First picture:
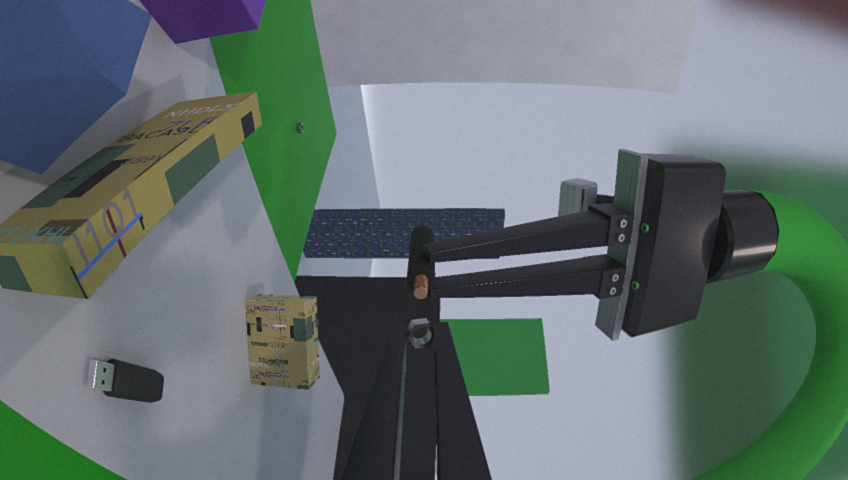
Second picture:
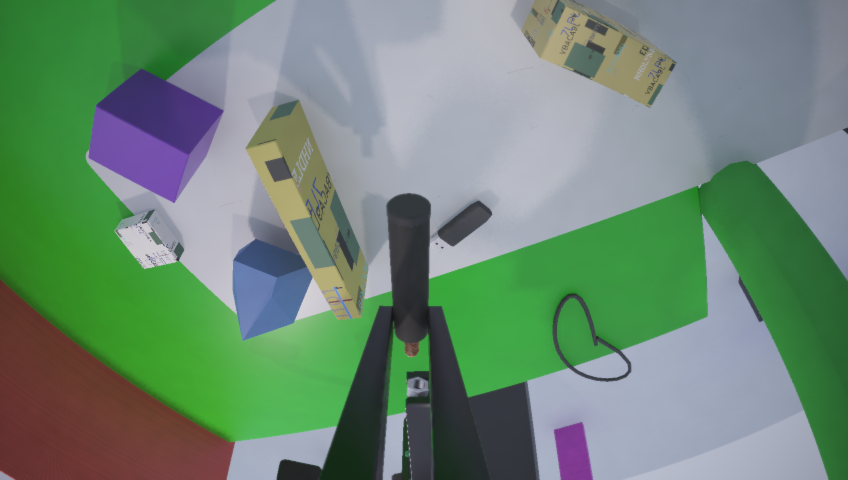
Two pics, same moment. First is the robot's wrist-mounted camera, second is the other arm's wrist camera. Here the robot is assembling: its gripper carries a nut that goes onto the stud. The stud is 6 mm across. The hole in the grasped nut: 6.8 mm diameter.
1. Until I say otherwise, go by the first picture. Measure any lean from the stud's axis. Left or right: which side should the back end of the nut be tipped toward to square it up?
Left
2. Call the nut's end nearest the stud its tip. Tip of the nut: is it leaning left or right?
Left.
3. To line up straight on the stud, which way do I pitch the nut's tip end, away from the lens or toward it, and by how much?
Toward the lens, 8°
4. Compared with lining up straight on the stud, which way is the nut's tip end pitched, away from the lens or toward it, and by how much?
Away from the lens, 8°
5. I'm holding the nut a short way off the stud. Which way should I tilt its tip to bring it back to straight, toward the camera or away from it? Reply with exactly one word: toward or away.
toward
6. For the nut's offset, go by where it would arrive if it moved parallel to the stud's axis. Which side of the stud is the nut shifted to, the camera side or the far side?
The far side, 3 mm.
